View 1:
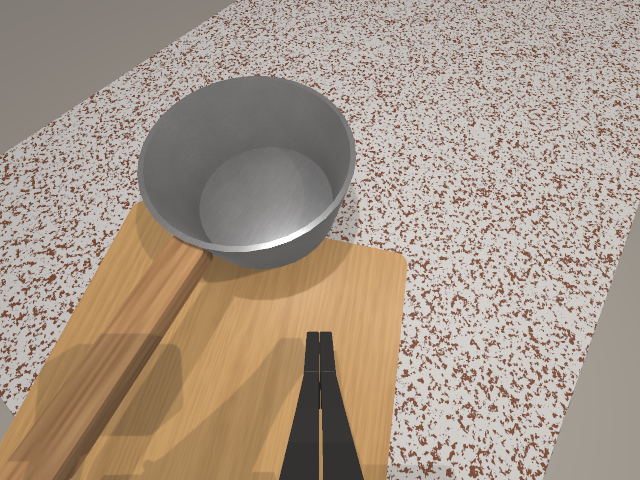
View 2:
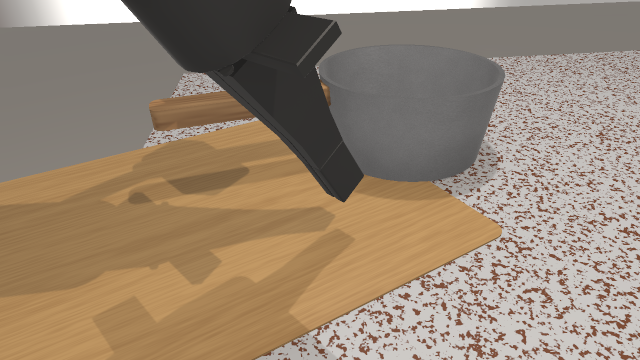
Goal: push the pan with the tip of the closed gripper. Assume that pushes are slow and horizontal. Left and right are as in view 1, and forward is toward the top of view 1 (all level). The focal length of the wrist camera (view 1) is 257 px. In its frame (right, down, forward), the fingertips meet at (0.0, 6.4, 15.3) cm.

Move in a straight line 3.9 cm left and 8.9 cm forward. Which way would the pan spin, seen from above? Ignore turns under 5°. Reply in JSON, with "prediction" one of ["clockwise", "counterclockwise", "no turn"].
{"prediction": "no turn"}

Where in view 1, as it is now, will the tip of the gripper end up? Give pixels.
(266, 213)

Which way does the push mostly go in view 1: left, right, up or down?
up
